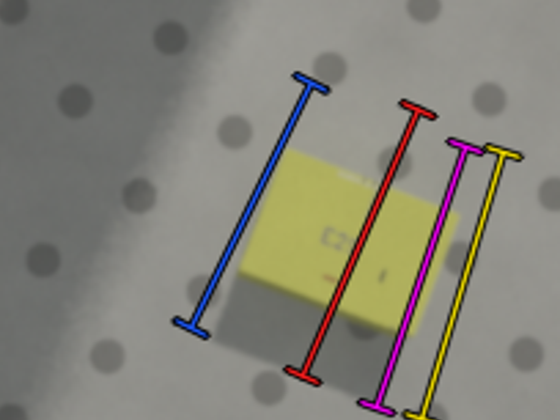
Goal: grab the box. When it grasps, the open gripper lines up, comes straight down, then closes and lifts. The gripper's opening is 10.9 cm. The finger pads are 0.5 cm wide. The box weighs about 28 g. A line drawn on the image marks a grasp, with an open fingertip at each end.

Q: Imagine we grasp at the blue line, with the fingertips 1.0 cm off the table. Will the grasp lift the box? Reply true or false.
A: false
